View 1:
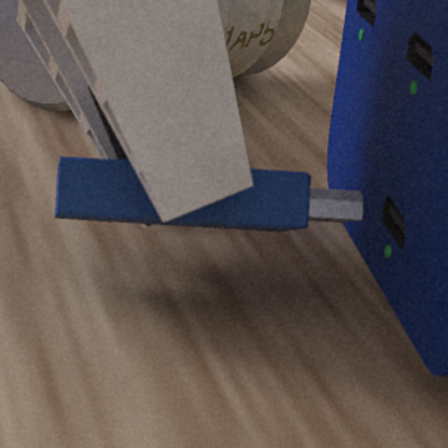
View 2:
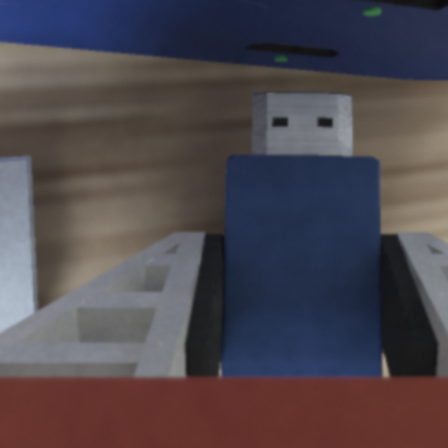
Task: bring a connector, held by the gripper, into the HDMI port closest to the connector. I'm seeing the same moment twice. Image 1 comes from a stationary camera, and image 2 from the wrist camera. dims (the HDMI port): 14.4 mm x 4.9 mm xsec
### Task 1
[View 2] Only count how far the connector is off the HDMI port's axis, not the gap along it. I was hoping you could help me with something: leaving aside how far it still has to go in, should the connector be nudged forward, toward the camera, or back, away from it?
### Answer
back
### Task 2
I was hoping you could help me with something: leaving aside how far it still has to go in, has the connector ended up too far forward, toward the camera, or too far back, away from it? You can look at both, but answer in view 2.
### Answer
forward
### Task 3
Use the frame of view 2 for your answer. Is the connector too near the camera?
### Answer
Yes
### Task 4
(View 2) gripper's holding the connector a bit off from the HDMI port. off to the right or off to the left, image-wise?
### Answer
to the right
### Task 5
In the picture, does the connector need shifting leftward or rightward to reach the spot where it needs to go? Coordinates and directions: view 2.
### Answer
It needs shifting leftward.
